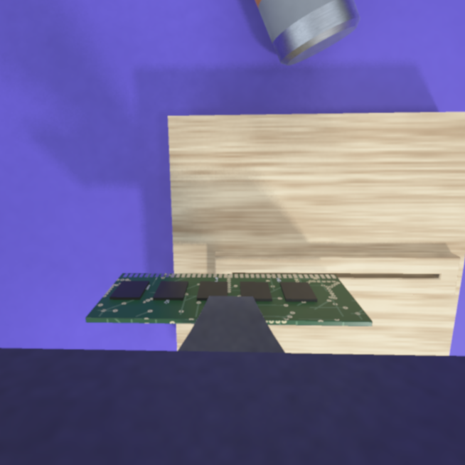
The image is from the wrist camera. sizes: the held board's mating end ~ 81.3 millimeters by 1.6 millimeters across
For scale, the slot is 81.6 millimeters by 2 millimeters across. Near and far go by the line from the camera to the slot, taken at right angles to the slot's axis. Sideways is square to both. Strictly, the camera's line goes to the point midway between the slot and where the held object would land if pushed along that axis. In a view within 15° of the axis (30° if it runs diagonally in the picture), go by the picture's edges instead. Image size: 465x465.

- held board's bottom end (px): (227, 275)
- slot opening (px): (334, 275)
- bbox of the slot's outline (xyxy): [236, 272, 436, 278]
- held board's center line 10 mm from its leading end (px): (227, 286)
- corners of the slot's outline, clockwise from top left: (236, 272), (436, 274), (435, 278), (236, 277)
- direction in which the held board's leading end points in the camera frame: [0.04, -0.22, 0.97]
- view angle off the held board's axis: 22°
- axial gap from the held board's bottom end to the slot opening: 6.8 mm
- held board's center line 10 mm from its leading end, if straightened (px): (227, 286)
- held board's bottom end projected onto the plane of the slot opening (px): (227, 269)
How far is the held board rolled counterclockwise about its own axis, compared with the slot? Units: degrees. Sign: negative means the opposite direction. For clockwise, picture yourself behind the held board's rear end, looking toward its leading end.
0
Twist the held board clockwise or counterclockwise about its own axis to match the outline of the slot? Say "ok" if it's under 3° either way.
ok
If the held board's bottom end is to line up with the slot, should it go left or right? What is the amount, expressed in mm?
38.8 mm right
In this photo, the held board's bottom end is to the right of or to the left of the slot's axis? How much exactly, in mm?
38.8 mm left
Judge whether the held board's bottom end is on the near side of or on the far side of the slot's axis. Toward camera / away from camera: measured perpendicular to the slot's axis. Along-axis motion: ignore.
near side
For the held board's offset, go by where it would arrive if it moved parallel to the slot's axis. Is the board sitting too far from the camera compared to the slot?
No
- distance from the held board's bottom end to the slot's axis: 42.8 mm
